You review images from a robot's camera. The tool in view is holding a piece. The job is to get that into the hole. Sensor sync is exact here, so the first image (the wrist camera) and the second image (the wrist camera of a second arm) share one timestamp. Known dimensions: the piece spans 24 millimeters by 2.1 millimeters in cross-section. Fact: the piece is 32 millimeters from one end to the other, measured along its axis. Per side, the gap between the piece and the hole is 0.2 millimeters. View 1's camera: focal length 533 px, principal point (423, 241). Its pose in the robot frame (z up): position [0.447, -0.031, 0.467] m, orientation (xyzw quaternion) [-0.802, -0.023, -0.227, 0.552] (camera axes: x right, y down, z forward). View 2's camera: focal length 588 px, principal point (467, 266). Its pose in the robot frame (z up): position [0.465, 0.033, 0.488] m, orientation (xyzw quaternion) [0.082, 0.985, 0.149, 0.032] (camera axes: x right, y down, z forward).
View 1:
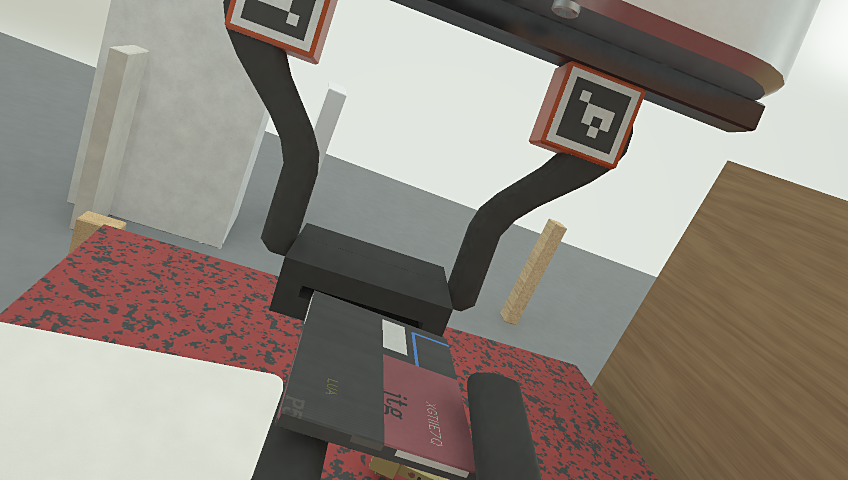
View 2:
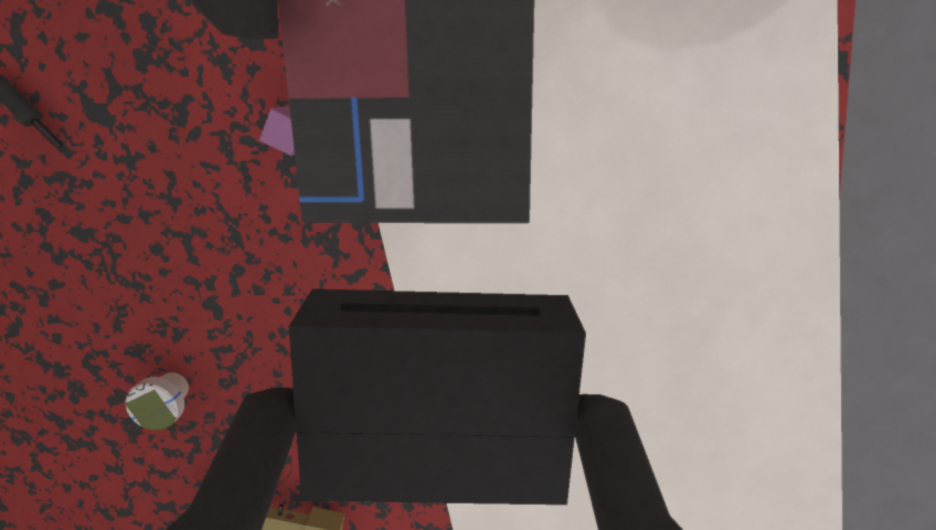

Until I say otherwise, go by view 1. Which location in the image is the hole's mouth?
(361, 310)
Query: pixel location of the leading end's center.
(380, 320)
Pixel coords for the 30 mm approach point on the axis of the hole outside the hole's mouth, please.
(345, 401)
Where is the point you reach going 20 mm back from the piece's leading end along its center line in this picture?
(380, 388)
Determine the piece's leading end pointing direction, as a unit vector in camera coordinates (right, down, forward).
[-0.08, -0.32, 0.95]
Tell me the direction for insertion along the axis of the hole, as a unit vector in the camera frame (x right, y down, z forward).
[-0.04, -0.30, 0.95]
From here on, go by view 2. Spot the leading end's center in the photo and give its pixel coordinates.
(415, 221)
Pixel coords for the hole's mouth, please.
(439, 309)
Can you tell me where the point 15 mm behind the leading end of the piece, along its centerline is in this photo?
(409, 72)
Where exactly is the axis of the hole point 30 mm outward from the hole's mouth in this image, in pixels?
(445, 44)
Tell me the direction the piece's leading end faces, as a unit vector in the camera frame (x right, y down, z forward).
[0.01, 0.95, 0.32]
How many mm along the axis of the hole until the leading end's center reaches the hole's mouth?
12.2 mm
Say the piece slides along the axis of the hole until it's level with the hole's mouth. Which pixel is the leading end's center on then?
(415, 325)
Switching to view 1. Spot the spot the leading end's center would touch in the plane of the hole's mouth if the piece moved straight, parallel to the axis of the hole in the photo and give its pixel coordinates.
(382, 291)
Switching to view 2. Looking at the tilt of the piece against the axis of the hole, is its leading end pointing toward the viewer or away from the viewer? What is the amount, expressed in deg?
0 degrees
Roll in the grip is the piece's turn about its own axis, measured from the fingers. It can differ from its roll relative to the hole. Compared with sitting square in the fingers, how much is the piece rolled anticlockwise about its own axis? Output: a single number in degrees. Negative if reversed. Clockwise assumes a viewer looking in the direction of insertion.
-22
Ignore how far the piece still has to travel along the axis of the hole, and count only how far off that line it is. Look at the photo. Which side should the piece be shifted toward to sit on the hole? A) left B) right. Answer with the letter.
B
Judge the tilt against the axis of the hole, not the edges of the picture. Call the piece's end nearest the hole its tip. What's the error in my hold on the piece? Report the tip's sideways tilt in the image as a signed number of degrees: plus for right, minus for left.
3°
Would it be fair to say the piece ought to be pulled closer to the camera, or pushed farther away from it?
pushed
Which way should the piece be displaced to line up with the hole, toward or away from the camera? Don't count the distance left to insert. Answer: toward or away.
away
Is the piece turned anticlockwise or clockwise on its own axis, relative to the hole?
clockwise
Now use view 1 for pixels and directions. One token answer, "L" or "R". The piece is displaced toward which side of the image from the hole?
R
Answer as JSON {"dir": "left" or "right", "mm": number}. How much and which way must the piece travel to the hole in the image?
{"dir": "left", "mm": 3.5}
